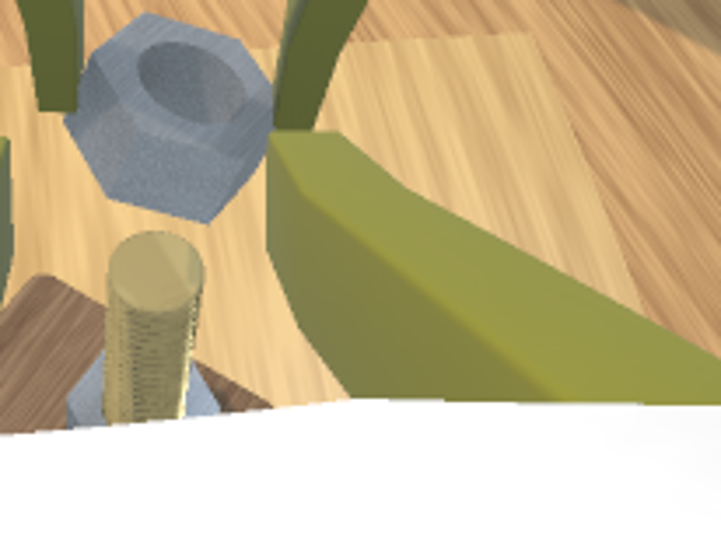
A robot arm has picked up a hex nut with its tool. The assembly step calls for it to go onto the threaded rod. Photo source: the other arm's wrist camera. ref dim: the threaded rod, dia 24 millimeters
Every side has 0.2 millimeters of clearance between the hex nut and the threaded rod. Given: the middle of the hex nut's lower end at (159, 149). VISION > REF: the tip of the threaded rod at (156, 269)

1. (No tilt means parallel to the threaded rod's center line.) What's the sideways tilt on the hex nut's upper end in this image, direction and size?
Right, 16°
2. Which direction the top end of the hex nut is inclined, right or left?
It is inclined to the right.
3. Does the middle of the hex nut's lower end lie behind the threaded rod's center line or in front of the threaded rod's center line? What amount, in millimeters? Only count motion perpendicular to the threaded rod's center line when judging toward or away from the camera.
Behind, 7.5 mm
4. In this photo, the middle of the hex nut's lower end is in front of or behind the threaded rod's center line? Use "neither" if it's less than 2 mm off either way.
Behind
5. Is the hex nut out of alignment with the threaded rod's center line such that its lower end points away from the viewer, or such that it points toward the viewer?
Toward
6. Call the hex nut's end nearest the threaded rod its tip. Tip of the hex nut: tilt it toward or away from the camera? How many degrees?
Away, 9°
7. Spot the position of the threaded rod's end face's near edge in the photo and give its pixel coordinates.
(152, 308)
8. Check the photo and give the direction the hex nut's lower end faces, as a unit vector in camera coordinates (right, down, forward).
[-0.31, 0.68, 0.67]
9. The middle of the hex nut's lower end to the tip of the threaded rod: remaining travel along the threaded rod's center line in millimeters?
36.6 mm
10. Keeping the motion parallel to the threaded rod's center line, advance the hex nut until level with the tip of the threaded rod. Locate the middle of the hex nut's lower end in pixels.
(151, 242)
